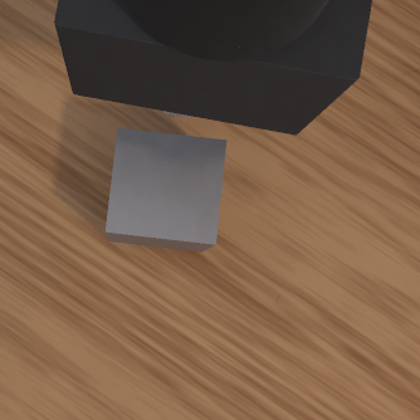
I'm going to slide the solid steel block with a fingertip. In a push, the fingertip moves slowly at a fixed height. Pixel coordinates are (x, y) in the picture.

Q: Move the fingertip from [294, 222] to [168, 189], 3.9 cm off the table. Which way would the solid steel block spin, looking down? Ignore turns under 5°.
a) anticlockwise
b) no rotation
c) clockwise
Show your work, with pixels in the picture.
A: In the picture, it goes mostly left.
The center of mass is at [162, 194]. Projected to the push's height, it's at [164, 189].
The push's line passes through the center of mass.
Pushing left, through the center of mass, slides it with almost no turn.
Answer: b
